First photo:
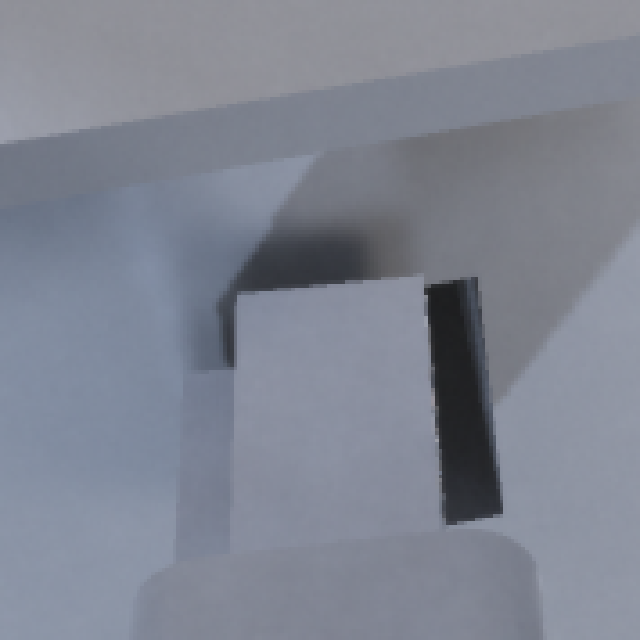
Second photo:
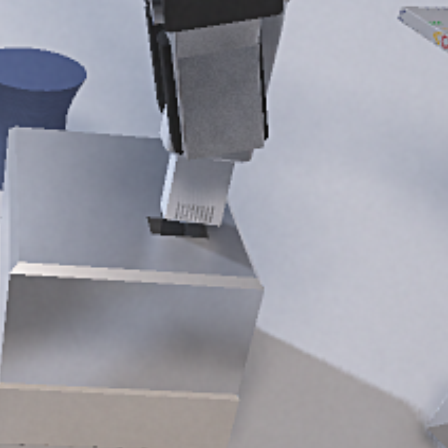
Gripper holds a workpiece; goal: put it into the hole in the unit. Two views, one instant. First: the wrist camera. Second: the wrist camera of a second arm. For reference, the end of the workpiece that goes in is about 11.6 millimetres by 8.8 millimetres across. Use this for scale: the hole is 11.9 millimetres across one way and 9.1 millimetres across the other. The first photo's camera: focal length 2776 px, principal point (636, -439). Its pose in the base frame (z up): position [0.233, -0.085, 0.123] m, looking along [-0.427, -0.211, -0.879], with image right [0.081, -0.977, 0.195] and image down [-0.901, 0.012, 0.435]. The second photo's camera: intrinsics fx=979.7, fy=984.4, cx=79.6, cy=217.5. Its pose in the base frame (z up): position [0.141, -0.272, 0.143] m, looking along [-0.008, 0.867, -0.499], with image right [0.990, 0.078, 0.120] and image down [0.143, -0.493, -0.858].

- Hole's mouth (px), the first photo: (400, 415)
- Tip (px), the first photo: (343, 406)
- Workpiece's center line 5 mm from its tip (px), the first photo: (345, 506)
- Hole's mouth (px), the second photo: (177, 227)
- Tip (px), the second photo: (189, 216)
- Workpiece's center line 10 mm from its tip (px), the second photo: (199, 171)
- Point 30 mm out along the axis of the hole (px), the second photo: (204, 91)
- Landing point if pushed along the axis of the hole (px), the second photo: (188, 223)
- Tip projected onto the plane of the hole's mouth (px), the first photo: (338, 374)
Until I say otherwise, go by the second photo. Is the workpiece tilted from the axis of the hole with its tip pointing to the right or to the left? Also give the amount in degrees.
1 degree left
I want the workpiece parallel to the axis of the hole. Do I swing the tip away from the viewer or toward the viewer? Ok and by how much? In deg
5 degrees away
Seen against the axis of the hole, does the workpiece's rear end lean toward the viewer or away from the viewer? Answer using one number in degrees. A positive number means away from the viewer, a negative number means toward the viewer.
5
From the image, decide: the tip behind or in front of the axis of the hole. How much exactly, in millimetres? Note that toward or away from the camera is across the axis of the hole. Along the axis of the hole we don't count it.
2.6 mm behind
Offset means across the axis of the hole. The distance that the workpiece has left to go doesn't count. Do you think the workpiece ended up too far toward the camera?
No
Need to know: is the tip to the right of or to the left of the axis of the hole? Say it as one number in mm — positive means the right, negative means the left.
1.9
